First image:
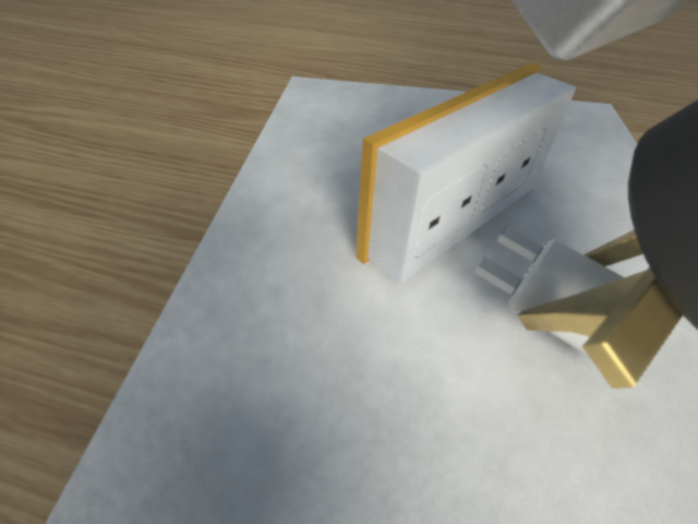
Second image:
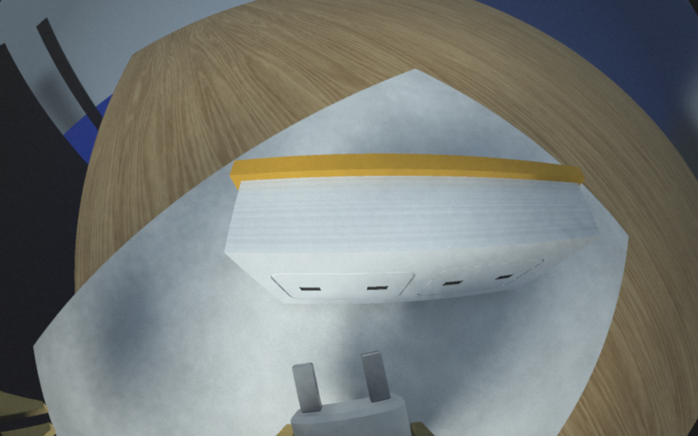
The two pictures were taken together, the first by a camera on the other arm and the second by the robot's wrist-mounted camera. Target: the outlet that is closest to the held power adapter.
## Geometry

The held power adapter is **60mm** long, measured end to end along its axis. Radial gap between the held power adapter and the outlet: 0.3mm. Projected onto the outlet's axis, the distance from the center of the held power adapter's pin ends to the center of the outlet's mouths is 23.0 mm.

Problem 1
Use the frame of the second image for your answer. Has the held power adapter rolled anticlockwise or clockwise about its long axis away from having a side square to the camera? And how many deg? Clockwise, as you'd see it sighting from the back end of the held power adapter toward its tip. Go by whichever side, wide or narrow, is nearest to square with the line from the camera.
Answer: Anticlockwise, 5 deg
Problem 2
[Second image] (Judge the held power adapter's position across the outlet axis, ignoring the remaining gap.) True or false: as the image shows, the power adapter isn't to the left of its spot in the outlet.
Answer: False
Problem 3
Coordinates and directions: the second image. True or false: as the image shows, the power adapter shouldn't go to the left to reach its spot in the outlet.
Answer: True
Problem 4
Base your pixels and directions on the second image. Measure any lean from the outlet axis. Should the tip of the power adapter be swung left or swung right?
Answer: It should be swung right.
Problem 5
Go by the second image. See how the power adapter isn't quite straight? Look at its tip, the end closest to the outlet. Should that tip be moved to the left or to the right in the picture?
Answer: Right
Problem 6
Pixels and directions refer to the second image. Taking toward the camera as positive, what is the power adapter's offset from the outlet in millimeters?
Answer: -3.0 mm
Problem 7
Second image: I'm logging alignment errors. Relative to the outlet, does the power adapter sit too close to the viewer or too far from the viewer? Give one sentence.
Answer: It sits too far from the viewer.
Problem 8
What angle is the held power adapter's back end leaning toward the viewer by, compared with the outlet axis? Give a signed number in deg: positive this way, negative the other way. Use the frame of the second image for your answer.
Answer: -6
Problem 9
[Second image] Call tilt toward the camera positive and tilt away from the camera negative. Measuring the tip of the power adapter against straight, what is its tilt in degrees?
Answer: +6°
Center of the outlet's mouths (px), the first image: (450, 211)
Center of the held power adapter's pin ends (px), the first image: (490, 248)
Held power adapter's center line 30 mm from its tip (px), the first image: (561, 289)
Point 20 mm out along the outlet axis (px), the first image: (489, 236)
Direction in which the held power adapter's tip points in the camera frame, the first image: [-0.78, -0.53, 0.33]
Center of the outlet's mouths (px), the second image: (343, 289)
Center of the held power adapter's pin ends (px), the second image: (336, 359)
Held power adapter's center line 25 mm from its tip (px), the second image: (351, 427)
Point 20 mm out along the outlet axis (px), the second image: (344, 350)
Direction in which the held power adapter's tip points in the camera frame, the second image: [-0.19, -0.89, 0.41]
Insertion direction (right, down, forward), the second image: [-0.01, -0.86, 0.51]
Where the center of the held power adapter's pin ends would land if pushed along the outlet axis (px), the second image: (336, 291)
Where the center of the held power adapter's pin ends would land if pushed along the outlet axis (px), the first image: (445, 219)
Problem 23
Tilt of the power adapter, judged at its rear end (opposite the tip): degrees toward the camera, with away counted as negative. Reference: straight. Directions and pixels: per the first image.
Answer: -12°
